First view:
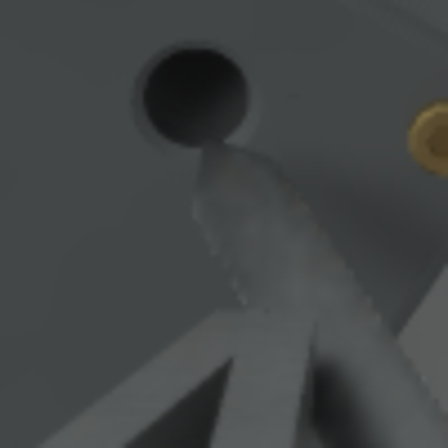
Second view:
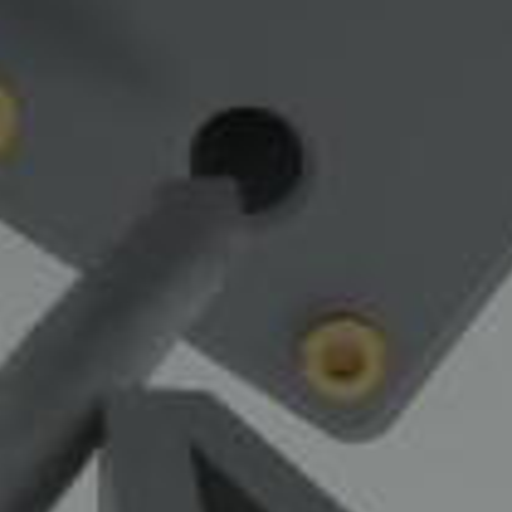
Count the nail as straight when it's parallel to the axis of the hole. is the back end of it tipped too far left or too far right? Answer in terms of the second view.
left

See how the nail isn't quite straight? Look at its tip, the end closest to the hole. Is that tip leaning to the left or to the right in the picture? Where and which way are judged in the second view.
Right

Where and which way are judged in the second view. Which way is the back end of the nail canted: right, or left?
It's canted left.

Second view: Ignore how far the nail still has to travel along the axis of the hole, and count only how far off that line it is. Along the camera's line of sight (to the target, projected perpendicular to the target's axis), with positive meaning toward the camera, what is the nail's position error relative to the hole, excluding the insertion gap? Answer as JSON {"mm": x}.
{"mm": 0.7}

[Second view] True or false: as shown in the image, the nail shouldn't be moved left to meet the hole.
True

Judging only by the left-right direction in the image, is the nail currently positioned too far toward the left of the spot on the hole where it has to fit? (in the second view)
Yes

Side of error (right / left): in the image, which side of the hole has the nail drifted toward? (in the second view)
Left
